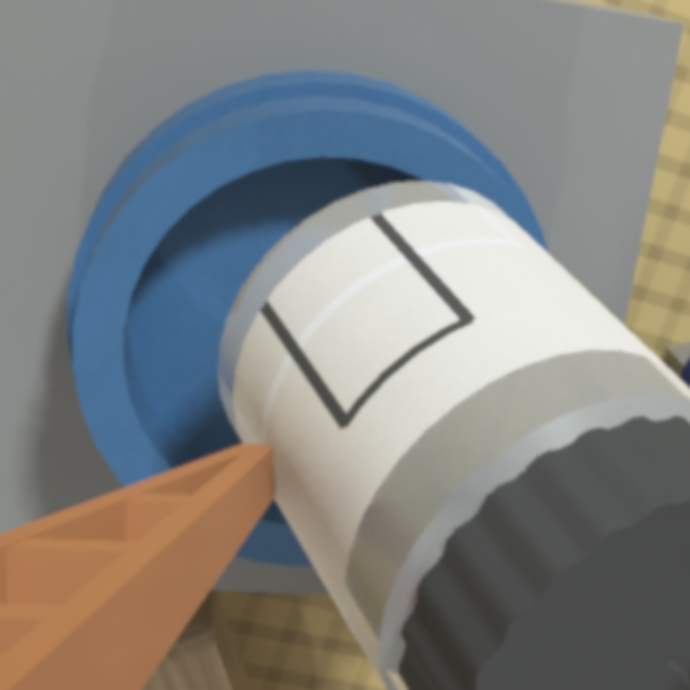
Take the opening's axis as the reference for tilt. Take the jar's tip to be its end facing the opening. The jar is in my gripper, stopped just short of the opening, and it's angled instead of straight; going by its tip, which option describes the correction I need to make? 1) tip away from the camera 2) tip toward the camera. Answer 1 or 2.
1
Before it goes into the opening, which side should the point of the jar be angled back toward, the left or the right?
It should be angled back toward the right.
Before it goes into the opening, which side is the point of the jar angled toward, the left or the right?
It's angled toward the left.
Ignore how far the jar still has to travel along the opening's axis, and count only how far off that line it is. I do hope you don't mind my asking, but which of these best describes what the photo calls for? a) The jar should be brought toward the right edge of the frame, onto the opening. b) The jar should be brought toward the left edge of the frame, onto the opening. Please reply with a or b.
b
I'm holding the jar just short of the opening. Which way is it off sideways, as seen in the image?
Right.
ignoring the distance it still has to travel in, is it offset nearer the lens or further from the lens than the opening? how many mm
nearer the lens, 4 mm
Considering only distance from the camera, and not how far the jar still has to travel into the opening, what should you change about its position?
Move it farther from the camera
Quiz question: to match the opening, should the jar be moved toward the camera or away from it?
Away from it
